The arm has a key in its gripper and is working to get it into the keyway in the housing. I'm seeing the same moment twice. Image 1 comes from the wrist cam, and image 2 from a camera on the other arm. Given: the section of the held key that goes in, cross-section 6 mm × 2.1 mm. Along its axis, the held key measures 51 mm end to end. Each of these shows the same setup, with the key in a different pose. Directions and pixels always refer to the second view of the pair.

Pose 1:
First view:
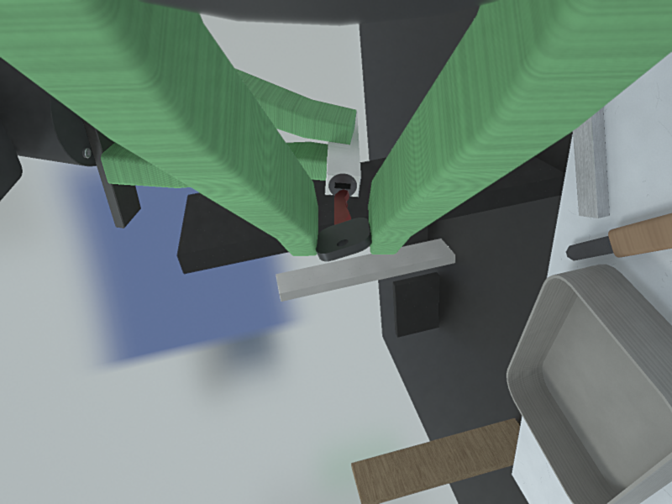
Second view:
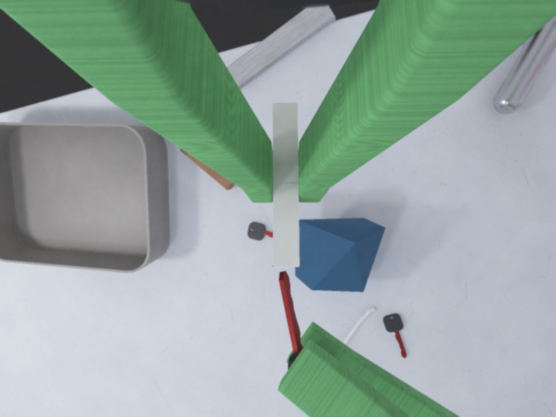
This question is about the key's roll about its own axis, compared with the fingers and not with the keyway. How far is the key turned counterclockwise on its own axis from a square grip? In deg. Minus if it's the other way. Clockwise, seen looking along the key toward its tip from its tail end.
18
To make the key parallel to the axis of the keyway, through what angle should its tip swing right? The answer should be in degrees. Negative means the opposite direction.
11
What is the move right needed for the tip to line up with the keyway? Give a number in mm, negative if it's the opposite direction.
2
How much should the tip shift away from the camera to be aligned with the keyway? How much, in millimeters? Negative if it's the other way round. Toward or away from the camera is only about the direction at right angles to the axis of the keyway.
0

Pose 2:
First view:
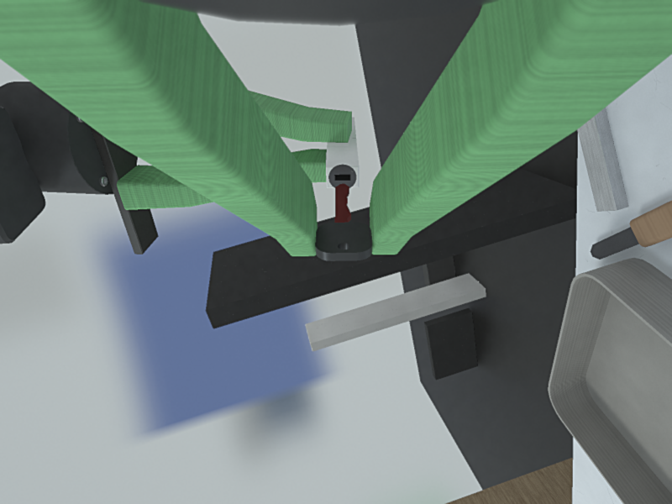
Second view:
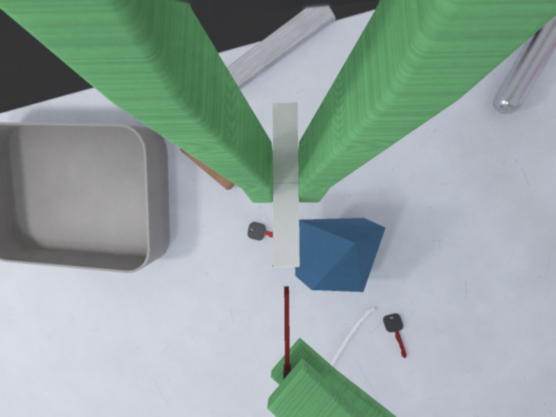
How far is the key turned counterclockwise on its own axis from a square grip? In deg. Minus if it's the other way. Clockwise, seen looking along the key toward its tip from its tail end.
0
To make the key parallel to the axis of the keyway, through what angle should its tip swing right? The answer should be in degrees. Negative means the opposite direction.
0
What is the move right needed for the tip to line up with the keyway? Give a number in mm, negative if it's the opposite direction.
0
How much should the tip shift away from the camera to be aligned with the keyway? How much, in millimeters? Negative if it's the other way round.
0

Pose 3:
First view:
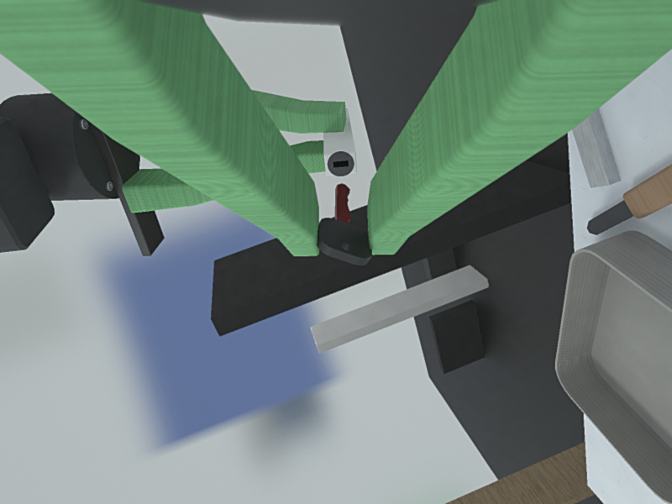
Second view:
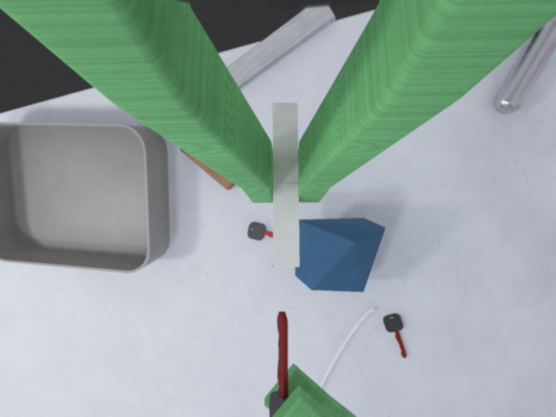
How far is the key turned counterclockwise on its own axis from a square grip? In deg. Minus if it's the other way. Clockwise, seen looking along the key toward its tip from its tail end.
-23
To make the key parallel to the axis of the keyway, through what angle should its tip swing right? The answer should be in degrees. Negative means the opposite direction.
0
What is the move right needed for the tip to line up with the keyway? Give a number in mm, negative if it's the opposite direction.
2
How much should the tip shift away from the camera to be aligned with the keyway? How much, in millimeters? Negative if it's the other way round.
0

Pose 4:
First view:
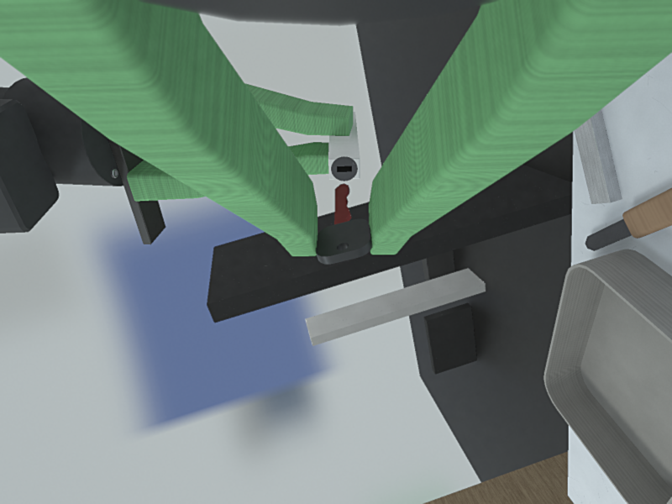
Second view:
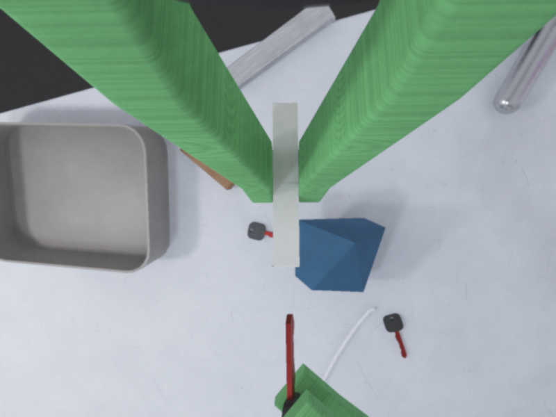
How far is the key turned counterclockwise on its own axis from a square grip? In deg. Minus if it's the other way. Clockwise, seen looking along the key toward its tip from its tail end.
15
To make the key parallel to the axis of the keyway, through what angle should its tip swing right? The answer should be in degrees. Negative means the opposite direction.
1
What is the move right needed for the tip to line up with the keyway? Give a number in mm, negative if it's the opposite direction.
-1
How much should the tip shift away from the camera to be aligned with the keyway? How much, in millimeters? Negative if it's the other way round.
1
